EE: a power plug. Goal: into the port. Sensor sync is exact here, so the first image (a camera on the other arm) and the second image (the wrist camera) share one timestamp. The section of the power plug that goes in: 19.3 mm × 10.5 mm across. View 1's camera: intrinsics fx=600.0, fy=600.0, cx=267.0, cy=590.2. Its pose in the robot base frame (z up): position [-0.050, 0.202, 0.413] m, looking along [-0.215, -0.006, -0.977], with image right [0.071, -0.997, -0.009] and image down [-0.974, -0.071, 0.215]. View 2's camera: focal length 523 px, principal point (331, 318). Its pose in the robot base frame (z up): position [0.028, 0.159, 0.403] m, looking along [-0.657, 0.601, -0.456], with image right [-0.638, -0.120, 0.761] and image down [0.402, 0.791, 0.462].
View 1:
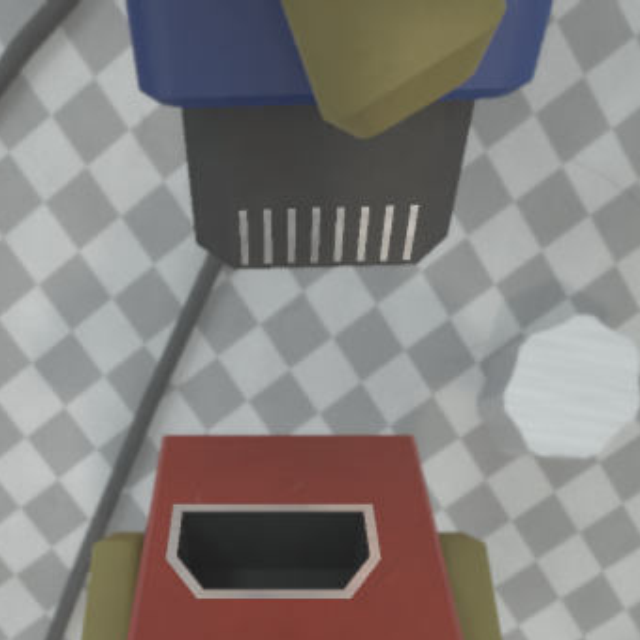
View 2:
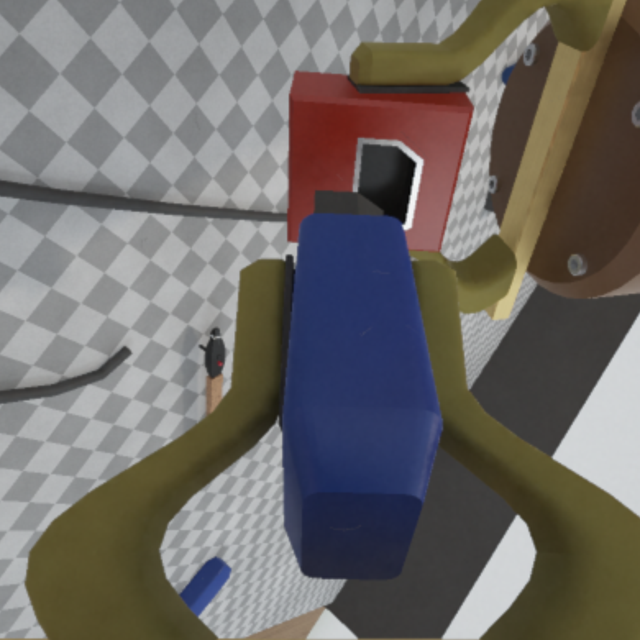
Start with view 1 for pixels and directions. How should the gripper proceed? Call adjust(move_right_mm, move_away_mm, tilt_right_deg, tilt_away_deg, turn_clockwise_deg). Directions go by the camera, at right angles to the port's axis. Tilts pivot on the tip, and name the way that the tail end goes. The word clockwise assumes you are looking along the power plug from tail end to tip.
adjust(-3.1, -8.6, 1, 1, 1)

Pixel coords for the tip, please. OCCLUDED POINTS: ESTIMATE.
(320, 237)

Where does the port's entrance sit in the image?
(273, 548)

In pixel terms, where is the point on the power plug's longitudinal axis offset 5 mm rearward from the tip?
(323, 162)

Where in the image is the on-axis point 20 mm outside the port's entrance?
(275, 376)

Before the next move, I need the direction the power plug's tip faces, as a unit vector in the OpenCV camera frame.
[0.02, 0.60, 0.80]

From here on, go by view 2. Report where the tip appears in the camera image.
(345, 245)

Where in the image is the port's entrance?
(384, 192)

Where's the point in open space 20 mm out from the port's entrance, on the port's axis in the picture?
(391, 245)

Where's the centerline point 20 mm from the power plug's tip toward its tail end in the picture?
(348, 328)

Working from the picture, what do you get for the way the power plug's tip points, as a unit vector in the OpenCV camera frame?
[0.00, -0.66, 0.75]

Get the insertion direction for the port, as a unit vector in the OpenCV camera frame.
[0.02, -0.64, 0.77]

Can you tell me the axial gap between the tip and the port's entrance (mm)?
26.7 mm

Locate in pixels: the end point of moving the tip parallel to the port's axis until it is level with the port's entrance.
(344, 173)

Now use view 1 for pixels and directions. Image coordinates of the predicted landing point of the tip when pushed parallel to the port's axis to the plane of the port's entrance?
(304, 492)
